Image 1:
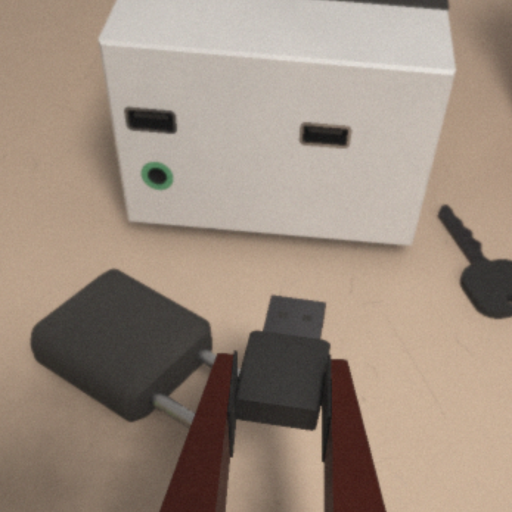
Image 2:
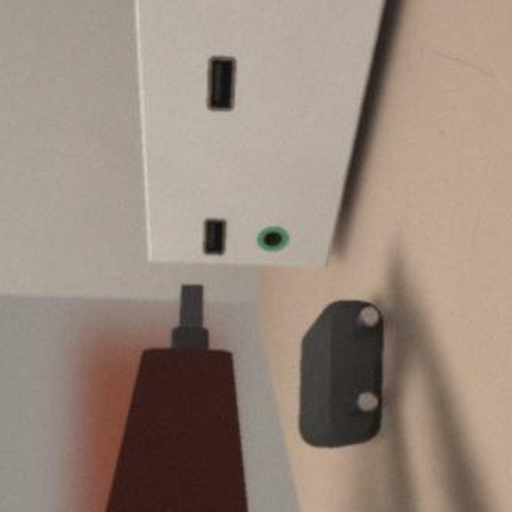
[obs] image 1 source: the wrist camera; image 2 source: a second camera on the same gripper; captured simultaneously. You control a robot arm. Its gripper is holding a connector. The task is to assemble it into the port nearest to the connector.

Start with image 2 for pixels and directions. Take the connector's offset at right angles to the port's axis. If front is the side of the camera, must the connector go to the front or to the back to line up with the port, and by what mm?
To the front, 4 mm.
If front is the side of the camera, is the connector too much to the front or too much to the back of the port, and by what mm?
Too much to the back, 4 mm.
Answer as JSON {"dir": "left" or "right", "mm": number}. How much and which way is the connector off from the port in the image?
{"dir": "left", "mm": 5}
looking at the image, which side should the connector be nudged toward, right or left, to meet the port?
right
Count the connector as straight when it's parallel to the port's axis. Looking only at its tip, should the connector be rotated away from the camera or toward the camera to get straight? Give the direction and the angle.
Away from the camera, 4.9°
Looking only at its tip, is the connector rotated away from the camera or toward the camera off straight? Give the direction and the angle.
Toward the camera, 4.9°
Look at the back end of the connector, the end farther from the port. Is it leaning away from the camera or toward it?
Away
